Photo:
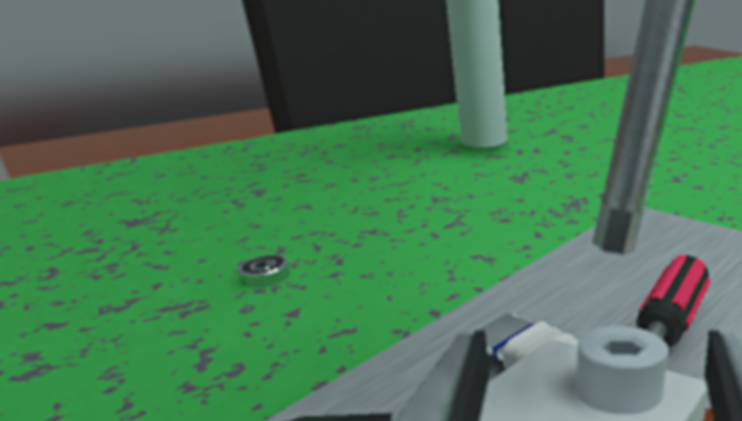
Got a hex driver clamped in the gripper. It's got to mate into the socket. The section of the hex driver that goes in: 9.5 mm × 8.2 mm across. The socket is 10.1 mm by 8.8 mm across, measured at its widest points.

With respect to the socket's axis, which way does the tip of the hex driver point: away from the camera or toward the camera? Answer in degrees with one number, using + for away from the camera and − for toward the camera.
-3
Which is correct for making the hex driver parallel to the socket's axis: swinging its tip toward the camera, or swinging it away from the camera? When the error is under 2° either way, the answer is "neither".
Away
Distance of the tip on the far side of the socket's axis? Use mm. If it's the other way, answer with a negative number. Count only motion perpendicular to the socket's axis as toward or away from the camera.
-4
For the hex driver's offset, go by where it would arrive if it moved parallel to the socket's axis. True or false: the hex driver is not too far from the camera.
True
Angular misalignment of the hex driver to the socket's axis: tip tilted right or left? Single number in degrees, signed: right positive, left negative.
-9
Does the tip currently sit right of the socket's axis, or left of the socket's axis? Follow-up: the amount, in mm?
Left, 4 mm
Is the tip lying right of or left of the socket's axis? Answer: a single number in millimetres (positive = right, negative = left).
-4
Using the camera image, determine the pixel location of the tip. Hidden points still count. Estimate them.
[612, 250]
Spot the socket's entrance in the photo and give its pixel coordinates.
[622, 344]
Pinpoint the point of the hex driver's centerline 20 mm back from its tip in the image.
[633, 160]
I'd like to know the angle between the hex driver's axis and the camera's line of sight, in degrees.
76°
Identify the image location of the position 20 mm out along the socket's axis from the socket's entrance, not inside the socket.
[629, 264]
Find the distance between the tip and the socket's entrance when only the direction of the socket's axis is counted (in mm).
24 mm
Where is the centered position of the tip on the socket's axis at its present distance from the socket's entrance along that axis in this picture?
[630, 246]
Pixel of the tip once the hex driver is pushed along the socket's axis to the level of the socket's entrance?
[605, 350]
